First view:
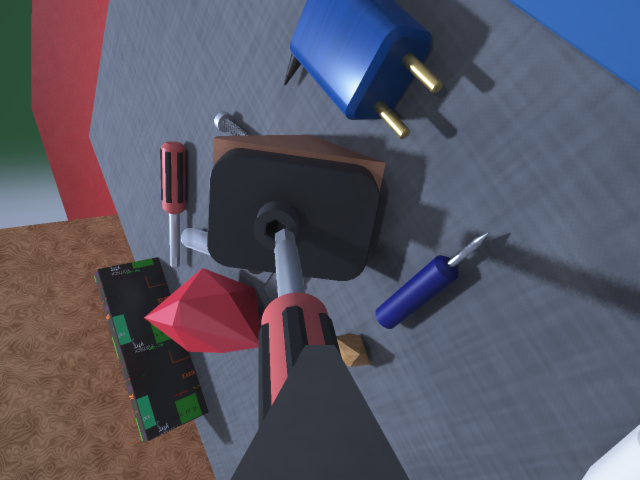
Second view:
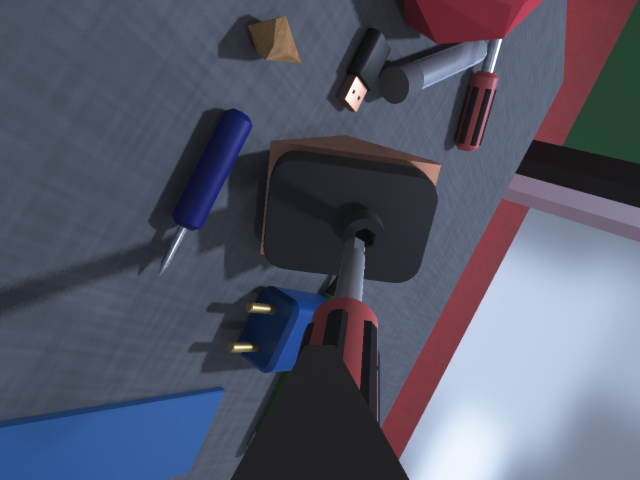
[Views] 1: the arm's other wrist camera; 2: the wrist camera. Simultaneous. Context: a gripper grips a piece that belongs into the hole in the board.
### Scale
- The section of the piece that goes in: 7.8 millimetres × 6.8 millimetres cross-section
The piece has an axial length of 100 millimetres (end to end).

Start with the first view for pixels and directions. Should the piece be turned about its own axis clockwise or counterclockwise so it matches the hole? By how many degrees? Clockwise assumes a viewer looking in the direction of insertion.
Clockwise, 8 degrees
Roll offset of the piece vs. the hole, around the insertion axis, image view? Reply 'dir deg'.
ccw 8
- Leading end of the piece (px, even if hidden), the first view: (284, 237)
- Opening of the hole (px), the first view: (275, 230)
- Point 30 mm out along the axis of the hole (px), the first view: (265, 268)
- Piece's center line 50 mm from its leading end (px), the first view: (295, 320)
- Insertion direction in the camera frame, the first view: [0.00, -0.41, 0.91]
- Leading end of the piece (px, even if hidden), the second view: (355, 246)
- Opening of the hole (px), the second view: (364, 238)
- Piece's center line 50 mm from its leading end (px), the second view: (344, 325)
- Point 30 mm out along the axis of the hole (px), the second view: (373, 277)
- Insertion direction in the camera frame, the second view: [0.00, -0.41, 0.91]
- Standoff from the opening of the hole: 0.0066 m
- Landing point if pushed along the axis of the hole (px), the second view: (353, 238)
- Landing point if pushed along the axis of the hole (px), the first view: (285, 230)
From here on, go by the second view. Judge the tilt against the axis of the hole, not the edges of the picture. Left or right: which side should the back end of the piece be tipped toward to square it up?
Right
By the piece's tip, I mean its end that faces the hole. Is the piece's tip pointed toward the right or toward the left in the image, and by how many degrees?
Toward the right, 7°
